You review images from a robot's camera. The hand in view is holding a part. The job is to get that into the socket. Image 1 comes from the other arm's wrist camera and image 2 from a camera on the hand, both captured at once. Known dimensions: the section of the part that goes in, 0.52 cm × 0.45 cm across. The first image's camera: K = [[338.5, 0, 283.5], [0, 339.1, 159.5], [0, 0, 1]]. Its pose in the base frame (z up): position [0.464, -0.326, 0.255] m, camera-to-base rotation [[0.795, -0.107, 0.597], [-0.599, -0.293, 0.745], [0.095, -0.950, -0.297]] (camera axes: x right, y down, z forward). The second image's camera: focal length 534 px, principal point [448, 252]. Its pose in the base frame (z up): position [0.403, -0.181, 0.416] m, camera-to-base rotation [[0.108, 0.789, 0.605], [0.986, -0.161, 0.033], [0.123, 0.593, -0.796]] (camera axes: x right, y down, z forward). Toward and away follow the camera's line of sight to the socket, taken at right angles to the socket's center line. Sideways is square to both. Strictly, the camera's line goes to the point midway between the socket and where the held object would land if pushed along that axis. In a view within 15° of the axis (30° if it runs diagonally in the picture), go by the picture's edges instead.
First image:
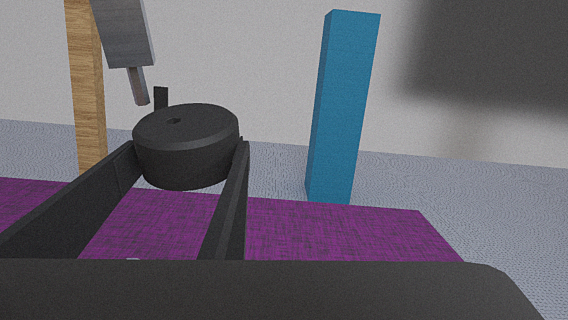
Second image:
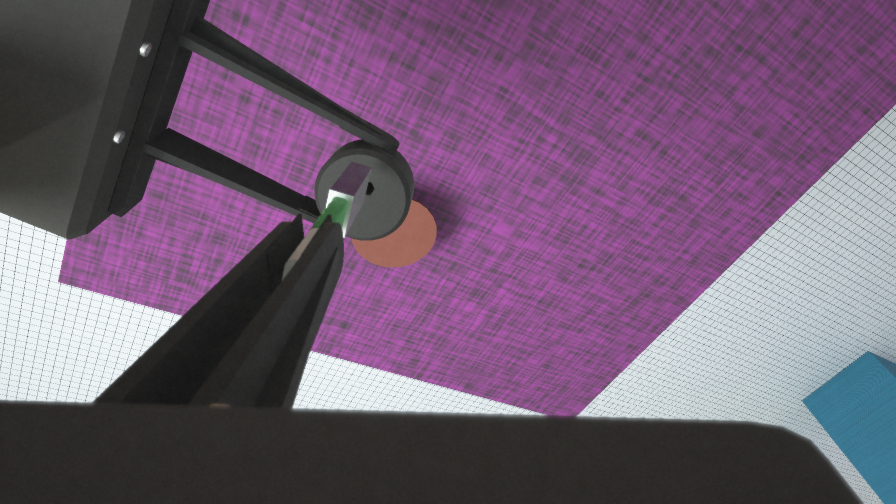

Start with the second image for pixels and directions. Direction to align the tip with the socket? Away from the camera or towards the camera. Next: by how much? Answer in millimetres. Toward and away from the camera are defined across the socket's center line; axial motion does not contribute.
8.2 mm away
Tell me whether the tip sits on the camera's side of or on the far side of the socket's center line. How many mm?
8.2 mm to the camera's side
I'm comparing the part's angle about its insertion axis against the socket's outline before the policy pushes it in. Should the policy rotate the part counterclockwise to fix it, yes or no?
No.
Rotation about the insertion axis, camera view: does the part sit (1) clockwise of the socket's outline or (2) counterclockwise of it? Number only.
2
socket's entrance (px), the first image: [173, 120]
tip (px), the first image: [143, 103]
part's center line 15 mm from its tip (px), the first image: [132, 61]
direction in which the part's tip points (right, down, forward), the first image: [0.02, 0.85, 0.52]
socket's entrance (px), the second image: [367, 188]
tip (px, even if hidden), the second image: [364, 172]
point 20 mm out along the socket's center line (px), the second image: [357, 205]
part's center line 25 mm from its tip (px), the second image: [351, 192]
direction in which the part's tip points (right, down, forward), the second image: [0.03, -0.41, 0.91]
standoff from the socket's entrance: 8.3 mm
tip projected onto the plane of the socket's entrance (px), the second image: [368, 166]
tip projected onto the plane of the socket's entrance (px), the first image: [148, 124]
